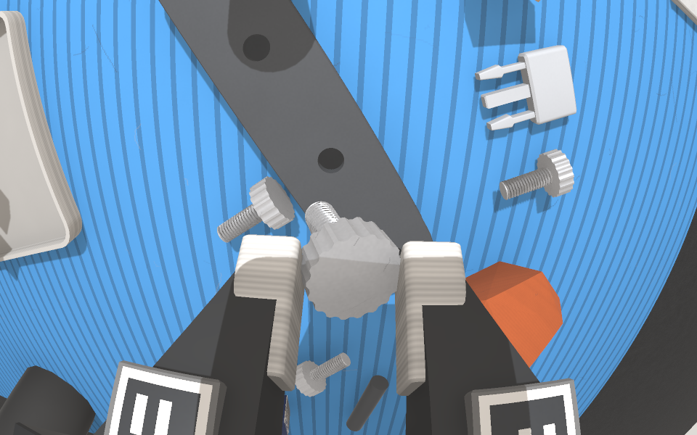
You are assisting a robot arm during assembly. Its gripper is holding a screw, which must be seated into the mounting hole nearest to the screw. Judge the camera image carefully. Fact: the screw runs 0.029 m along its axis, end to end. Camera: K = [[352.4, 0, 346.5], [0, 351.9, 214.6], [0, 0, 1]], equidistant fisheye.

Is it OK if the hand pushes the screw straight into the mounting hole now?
Not yet. Swing the screw's rear end 16° left, pivoting on its tip. Shift the screw 2 mm right and 5 mm towards the camera. Then slide it straight in.
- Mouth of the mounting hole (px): (330, 160)
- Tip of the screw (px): (319, 214)
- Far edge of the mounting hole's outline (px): (330, 173)
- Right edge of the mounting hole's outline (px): (344, 161)
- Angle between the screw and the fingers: 33°
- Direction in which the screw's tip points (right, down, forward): [-0.30, -0.41, 0.86]
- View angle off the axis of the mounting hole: 17°
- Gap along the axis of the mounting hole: 30 mm
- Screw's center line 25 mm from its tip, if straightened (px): (315, 270)
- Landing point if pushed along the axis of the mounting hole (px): (322, 175)
